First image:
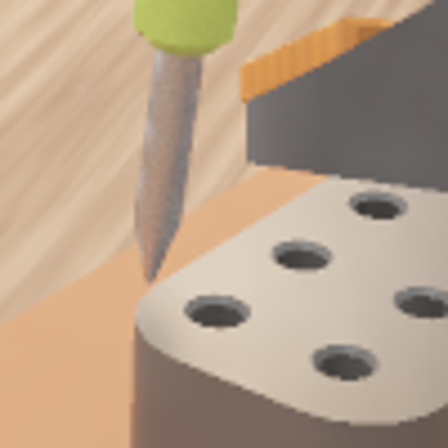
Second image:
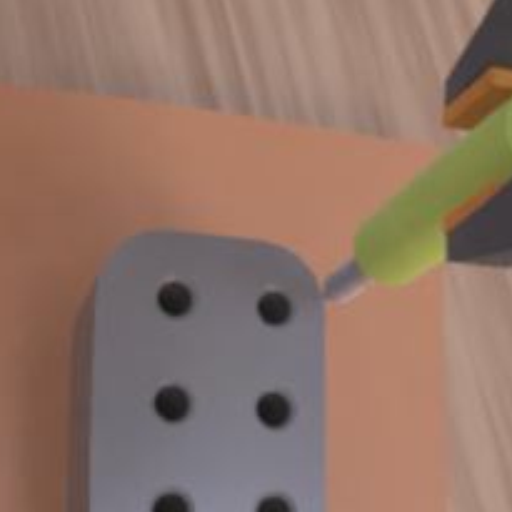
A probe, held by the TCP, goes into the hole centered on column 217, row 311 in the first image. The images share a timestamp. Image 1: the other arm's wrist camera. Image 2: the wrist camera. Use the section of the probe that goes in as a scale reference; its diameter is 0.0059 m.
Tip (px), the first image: (148, 283)
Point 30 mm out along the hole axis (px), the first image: (230, 86)
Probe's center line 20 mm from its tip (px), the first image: (168, 136)
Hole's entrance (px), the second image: (275, 306)
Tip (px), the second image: (324, 297)
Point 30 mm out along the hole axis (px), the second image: (336, 255)
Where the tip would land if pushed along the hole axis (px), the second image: (321, 299)
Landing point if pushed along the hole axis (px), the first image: (148, 294)
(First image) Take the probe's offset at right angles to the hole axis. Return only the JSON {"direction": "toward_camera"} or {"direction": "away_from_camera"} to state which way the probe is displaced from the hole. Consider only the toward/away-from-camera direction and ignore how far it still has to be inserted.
{"direction": "away_from_camera"}
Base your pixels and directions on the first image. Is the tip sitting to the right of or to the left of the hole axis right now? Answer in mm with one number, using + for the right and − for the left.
-9
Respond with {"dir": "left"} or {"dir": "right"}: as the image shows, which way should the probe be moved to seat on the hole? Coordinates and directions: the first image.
{"dir": "right"}
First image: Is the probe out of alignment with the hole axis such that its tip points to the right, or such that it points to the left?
Left
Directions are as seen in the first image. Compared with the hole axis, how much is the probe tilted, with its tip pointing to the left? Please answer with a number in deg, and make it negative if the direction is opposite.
4.7
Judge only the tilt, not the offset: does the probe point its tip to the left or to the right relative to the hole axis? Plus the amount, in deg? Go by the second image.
3.3° right
